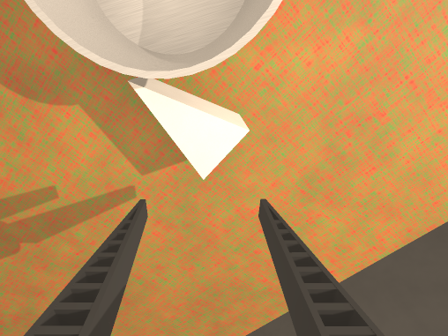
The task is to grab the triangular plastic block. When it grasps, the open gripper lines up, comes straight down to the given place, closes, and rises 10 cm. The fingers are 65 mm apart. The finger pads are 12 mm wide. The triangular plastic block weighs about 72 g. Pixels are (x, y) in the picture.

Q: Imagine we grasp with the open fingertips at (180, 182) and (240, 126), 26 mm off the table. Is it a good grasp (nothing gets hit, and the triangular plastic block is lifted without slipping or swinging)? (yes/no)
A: no
